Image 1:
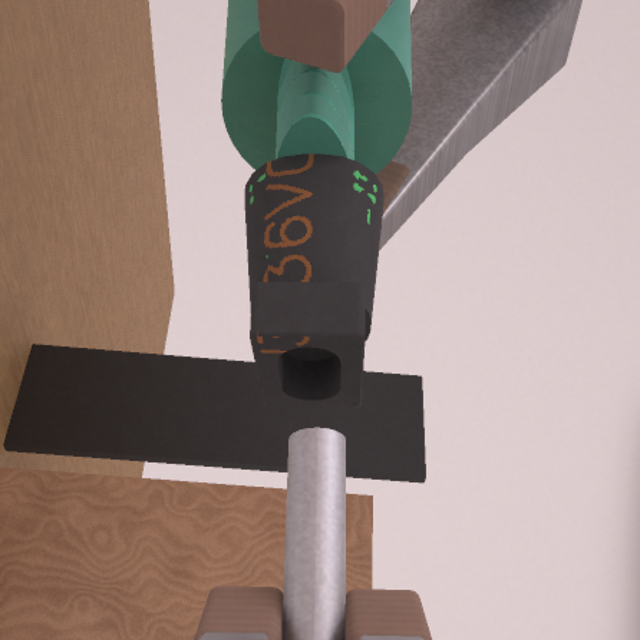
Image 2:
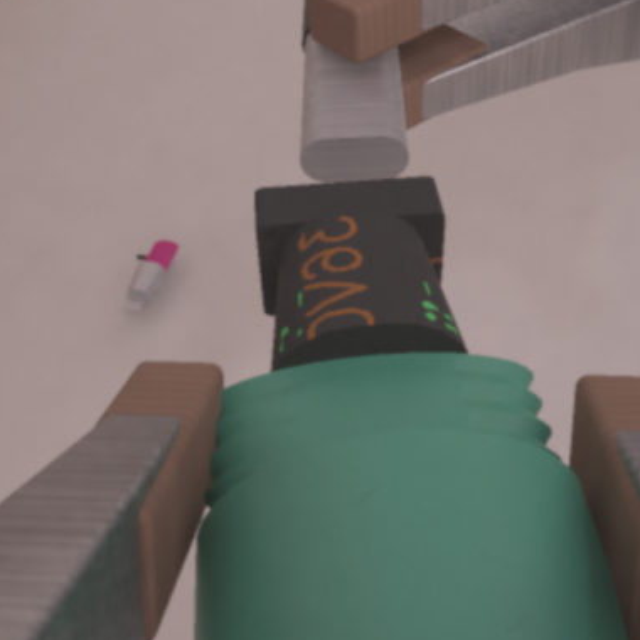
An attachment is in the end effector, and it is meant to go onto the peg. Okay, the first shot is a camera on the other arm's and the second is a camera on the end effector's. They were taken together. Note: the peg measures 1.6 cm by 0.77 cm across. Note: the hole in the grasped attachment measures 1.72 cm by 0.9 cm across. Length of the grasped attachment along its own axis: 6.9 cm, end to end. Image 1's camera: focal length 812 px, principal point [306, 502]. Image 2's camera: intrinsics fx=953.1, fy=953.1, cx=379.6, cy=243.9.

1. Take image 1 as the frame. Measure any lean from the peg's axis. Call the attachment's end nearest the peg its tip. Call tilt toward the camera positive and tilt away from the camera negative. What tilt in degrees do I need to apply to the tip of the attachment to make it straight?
+5°
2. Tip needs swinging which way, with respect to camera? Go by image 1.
Toward the camera.
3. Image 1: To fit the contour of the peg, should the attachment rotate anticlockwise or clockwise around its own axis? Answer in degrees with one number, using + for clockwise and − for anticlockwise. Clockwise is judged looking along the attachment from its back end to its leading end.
-2
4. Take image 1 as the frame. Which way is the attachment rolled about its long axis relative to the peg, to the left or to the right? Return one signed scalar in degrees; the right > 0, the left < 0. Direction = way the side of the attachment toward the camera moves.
-2
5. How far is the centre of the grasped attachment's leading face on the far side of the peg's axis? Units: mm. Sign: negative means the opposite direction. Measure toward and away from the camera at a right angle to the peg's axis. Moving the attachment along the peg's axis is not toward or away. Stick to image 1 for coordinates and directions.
1.4
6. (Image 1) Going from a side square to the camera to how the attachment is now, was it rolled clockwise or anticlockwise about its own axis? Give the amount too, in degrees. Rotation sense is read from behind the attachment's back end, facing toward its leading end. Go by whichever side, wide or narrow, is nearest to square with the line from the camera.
Clockwise, 3°
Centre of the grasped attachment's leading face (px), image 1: [310, 375]
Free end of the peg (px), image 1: [317, 454]
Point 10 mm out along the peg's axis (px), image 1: [318, 392]
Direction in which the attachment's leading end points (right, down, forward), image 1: [-0.02, 0.95, -0.30]
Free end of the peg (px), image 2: [354, 159]
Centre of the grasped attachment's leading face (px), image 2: [346, 226]
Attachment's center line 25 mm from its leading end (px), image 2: [367, 361]
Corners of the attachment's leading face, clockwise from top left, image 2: [253, 186], [435, 173], [430, 262], [262, 276]
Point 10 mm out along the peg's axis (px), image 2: [355, 202]
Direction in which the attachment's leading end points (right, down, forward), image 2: [-0.12, -0.64, 0.76]
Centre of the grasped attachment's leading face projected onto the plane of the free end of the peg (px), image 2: [345, 167]
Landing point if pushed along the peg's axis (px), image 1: [308, 458]
